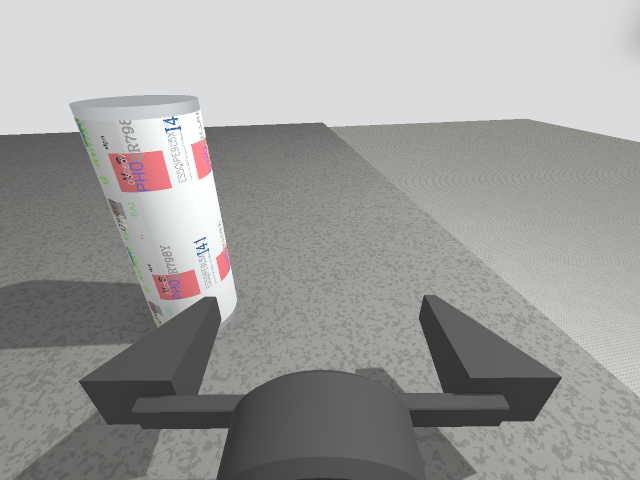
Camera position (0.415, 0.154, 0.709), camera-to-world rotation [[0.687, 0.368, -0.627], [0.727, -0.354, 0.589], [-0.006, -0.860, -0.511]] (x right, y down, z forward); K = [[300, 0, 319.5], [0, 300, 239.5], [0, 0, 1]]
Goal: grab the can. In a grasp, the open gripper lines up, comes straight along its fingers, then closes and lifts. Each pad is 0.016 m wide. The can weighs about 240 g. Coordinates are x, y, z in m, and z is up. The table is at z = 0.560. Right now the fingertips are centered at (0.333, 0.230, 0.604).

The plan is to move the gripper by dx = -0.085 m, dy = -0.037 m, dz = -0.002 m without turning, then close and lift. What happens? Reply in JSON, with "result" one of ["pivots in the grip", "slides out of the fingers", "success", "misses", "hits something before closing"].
{"result": "success"}

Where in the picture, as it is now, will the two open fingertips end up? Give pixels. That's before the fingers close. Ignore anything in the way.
(97, 267) and (263, 266)

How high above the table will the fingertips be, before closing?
0.042 m

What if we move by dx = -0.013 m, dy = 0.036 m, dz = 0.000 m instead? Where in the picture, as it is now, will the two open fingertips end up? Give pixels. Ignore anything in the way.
(263, 267) and (432, 266)

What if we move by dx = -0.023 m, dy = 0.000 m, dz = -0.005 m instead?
(201, 293) and (383, 292)

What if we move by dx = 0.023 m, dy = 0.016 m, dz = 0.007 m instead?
(271, 304) and (484, 302)

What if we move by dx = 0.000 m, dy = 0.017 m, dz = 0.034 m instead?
(239, 236) and (452, 235)

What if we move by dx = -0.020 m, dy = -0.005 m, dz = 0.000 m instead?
(193, 292) and (383, 291)

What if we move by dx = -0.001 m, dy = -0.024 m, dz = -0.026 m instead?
(182, 368) and (384, 367)

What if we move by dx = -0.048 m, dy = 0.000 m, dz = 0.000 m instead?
(180, 267) and (349, 266)
